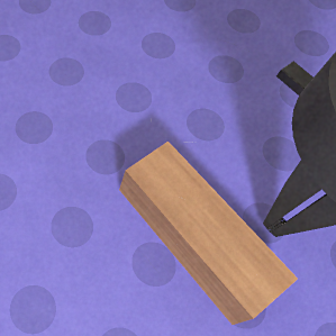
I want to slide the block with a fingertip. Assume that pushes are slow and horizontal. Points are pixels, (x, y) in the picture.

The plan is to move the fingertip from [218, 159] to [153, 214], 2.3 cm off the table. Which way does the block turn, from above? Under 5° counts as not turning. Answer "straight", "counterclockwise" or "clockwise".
counterclockwise
